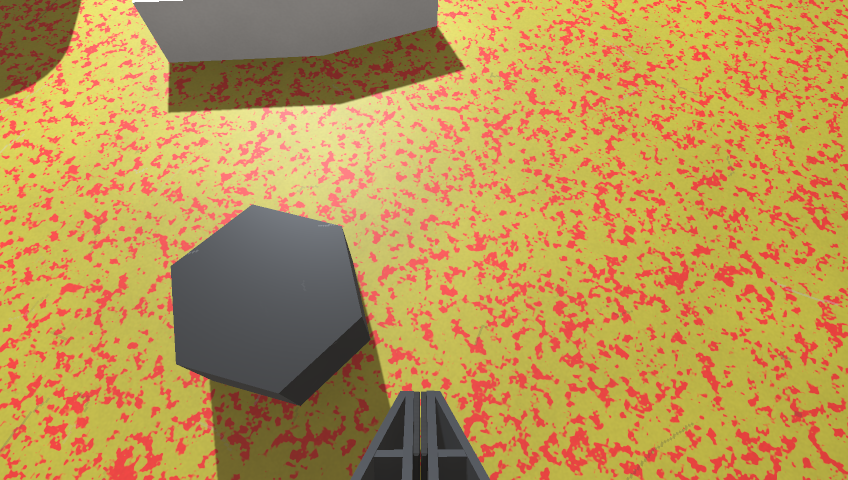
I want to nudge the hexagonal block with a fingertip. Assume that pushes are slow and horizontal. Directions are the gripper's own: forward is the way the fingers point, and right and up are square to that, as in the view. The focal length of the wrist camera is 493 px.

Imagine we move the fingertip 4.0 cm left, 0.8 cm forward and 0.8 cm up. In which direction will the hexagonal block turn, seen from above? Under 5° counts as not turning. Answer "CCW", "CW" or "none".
CW

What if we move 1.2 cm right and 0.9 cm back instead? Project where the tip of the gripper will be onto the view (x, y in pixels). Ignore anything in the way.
[480, 450]

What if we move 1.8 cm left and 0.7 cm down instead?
[339, 445]

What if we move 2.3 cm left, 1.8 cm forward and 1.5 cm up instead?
[325, 314]
